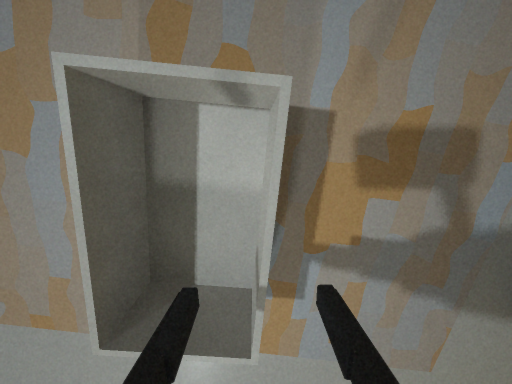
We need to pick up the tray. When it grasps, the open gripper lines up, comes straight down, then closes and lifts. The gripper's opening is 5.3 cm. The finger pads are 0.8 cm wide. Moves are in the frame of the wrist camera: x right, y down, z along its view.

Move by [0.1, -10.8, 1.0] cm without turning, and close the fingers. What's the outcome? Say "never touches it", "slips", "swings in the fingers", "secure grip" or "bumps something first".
never touches it

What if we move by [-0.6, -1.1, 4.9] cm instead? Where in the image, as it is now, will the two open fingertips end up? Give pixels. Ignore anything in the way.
[210, 243] and [286, 242]

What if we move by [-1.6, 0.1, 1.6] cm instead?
[176, 283] and [276, 281]
